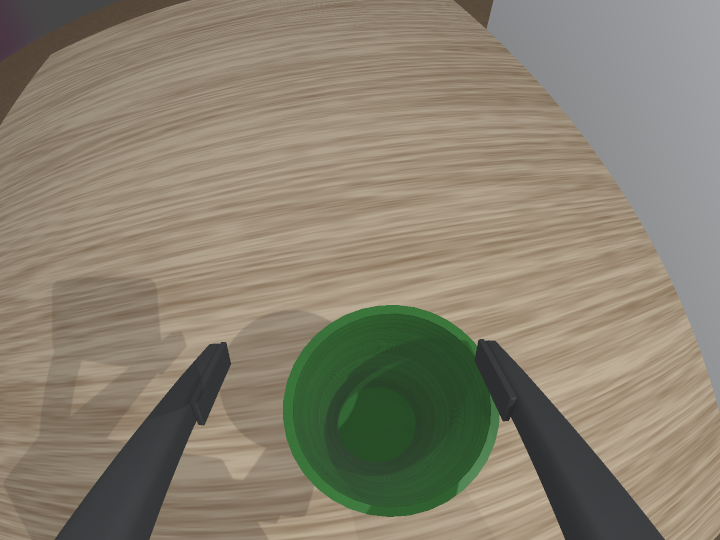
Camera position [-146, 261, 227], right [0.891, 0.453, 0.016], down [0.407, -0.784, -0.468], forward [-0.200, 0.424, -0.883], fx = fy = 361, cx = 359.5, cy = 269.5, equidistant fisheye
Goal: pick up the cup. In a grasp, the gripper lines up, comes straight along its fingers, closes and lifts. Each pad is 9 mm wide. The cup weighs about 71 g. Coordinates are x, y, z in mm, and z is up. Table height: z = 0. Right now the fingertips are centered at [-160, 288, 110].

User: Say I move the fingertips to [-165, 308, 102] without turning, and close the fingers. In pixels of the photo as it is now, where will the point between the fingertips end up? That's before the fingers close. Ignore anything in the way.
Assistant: [365, 307]

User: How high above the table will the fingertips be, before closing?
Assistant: 102 mm

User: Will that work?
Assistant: No
